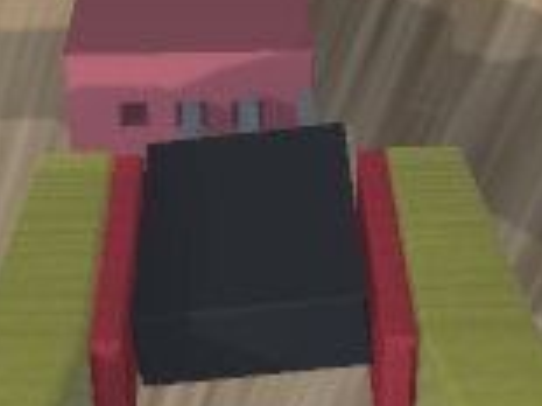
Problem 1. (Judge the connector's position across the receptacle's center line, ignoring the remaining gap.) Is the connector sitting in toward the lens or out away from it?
in
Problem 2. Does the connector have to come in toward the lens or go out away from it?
out
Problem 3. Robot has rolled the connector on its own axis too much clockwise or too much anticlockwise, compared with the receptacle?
anticlockwise
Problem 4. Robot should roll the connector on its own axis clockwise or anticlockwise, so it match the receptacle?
clockwise
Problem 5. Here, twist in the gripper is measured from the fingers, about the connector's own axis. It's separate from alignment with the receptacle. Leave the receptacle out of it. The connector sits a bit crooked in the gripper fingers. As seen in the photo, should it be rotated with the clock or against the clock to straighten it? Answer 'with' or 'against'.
with
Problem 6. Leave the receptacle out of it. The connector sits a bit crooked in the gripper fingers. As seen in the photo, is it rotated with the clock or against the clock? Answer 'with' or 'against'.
against
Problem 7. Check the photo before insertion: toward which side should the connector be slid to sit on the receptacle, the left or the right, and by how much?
The left, 5.1 mm
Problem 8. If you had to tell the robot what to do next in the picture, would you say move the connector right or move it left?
I'd say move it left.
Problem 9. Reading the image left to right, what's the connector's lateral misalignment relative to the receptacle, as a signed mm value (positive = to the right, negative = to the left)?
+5.1 mm
